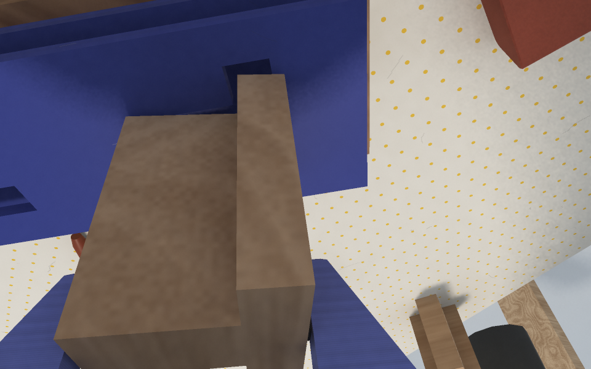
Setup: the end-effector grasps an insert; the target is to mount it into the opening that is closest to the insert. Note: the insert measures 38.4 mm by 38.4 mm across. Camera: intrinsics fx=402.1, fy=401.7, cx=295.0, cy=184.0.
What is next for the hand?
Twist the insert 10° counterclockwise, as seen from its back end. Then slide it straight in.
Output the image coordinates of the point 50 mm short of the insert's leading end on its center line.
(195, 322)
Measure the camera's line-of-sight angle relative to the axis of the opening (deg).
39°
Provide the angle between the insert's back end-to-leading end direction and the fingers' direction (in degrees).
0°
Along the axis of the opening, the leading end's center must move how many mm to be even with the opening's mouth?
1.8 mm
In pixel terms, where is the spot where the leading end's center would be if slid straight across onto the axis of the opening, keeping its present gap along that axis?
(210, 140)
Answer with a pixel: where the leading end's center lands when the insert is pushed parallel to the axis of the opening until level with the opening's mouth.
(210, 136)
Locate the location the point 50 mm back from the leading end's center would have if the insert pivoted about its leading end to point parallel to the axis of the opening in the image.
(195, 322)
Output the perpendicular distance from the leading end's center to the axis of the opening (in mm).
0.1 mm
